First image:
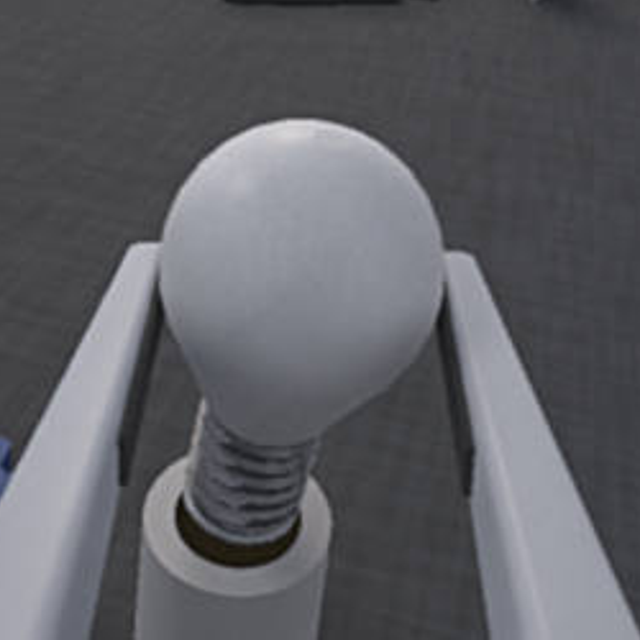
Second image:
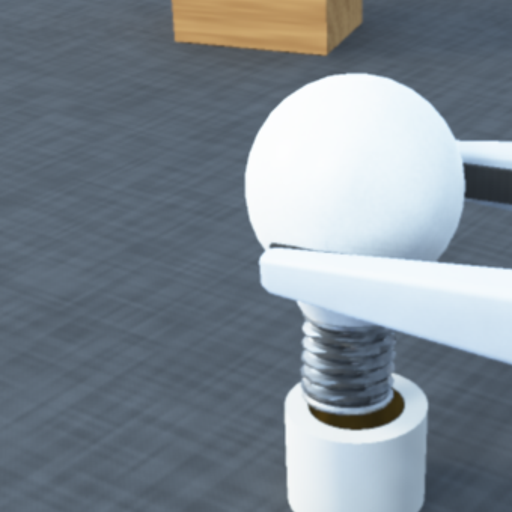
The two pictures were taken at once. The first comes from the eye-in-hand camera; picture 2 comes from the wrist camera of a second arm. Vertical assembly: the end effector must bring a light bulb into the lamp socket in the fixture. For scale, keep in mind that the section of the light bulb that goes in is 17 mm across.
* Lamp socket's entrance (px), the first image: (238,515)
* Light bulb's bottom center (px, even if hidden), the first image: (240,498)
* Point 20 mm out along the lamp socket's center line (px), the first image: (251,394)
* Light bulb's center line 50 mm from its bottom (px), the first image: (322,185)
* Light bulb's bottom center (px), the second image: (346,396)
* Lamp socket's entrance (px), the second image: (356,403)
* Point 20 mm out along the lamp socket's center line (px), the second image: (356,305)
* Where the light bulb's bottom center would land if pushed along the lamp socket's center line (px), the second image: (346,401)
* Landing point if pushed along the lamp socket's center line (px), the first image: (239,504)
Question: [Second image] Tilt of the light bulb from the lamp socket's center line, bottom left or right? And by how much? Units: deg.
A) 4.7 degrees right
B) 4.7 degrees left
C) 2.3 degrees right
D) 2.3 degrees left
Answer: D
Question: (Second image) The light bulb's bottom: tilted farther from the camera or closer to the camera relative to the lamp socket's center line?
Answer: Closer
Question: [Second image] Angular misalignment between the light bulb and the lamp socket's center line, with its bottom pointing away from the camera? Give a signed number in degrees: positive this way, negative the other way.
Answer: -6.6
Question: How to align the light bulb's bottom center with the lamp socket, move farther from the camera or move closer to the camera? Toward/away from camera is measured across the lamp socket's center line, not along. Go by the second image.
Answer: Closer
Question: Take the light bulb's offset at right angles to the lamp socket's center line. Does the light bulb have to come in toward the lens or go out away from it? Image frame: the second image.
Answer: in
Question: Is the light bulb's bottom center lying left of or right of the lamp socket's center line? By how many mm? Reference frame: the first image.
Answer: 0.0 mm
